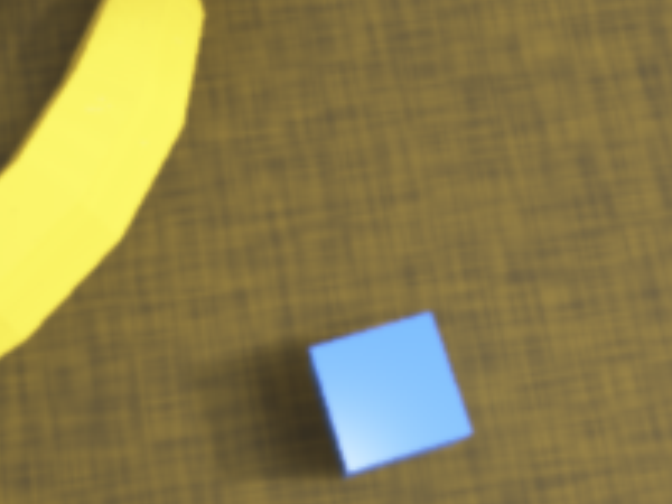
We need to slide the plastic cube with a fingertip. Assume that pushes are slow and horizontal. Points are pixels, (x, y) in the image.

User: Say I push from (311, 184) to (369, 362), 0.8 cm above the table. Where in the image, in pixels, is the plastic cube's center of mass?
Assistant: (384, 399)

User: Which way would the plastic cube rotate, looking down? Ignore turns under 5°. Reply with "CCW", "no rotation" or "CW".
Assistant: no rotation
